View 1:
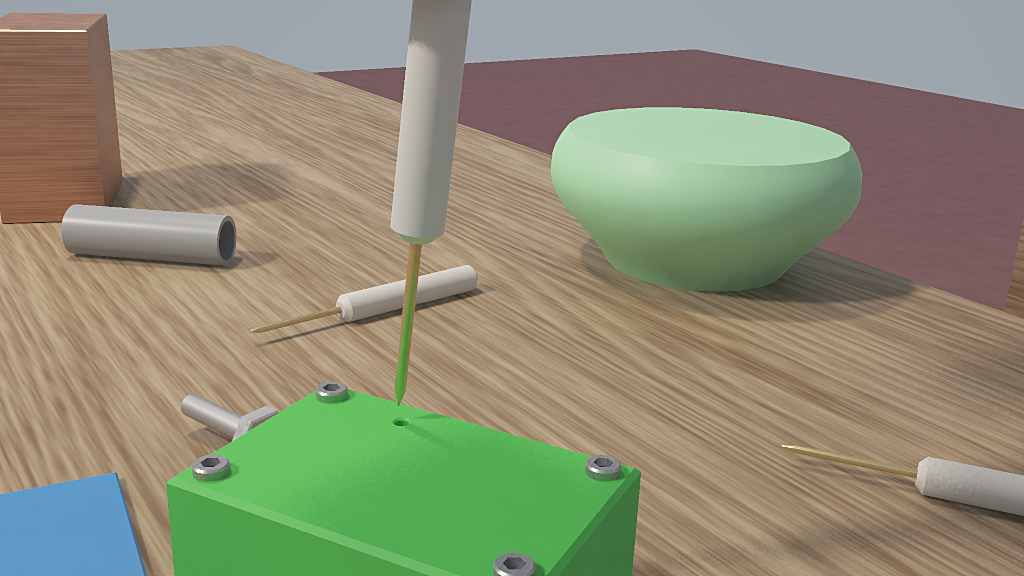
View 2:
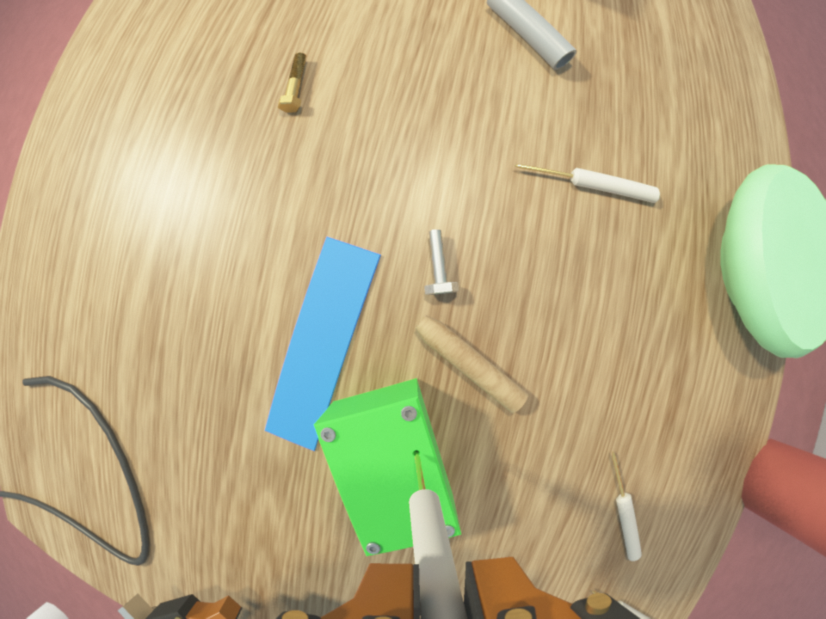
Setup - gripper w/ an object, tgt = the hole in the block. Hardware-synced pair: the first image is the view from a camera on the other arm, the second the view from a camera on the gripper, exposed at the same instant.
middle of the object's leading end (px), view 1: [398, 405]
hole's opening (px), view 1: [401, 421]
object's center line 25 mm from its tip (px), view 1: [411, 288]
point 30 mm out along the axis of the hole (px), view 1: [401, 279]
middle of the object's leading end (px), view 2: [416, 453]
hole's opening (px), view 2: [416, 453]
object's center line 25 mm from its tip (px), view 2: [421, 483]
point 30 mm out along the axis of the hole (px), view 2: [417, 483]
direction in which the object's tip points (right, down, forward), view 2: [-0.06, -0.08, 0.99]
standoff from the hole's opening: 3 mm
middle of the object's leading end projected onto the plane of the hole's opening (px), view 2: [416, 451]
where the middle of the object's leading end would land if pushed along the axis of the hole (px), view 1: [398, 419]
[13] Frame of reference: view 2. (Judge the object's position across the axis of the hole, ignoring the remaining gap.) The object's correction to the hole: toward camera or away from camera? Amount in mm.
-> Away from camera, 1 mm.
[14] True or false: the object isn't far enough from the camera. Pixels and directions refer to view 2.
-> True
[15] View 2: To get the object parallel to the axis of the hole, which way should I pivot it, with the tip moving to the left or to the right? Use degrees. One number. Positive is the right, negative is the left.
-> 3
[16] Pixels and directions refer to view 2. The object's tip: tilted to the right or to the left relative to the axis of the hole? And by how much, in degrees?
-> 3° left
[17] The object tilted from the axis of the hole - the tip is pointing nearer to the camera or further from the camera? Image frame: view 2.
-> nearer
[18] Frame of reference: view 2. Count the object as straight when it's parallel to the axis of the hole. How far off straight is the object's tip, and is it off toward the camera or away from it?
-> 5°, toward the camera
